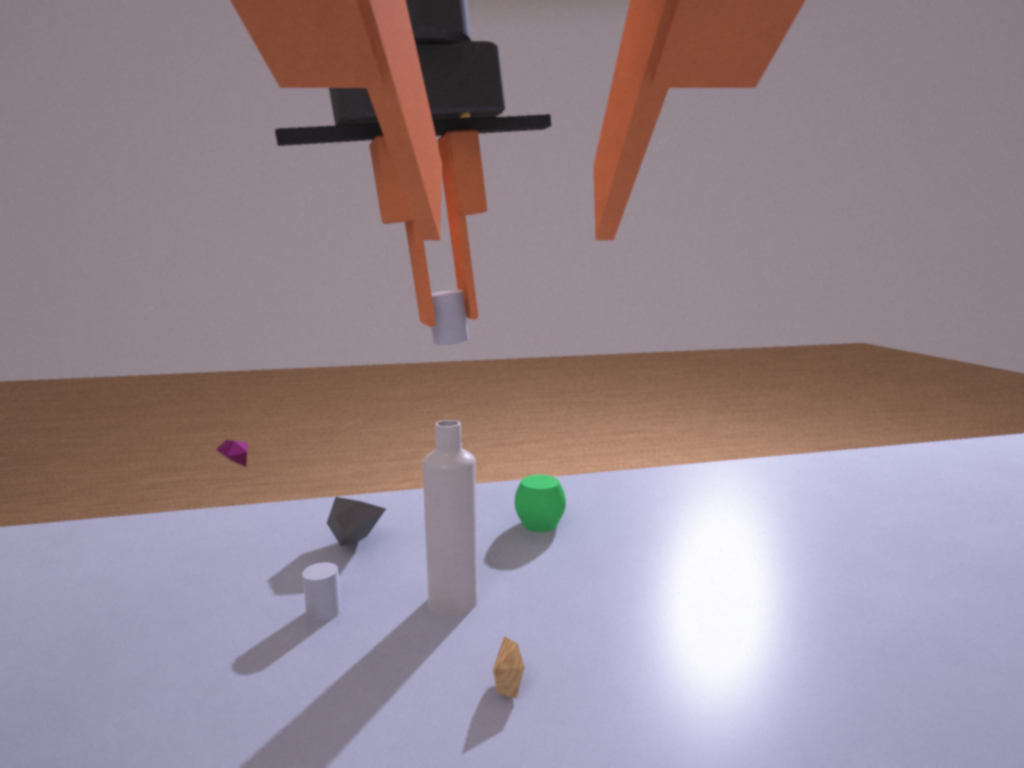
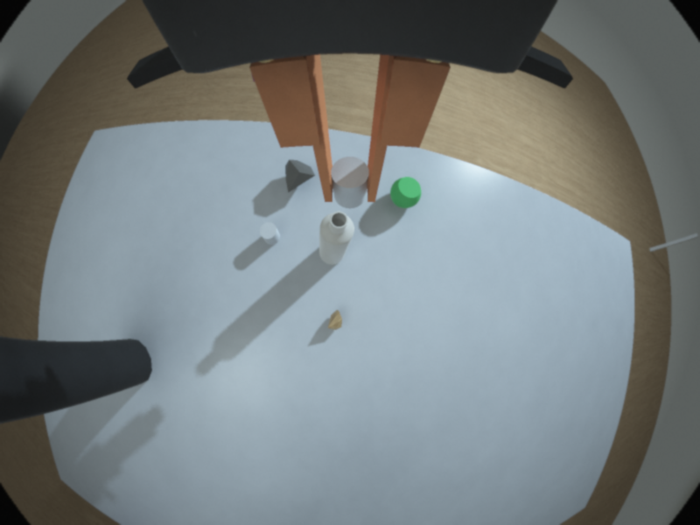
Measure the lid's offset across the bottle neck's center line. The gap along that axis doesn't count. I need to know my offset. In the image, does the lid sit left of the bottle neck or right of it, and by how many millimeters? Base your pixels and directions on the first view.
Right of it, 3.0 mm
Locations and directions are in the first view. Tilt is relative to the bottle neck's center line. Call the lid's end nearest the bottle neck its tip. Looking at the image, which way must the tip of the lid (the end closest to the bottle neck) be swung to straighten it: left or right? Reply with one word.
left
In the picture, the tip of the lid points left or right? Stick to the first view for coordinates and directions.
right
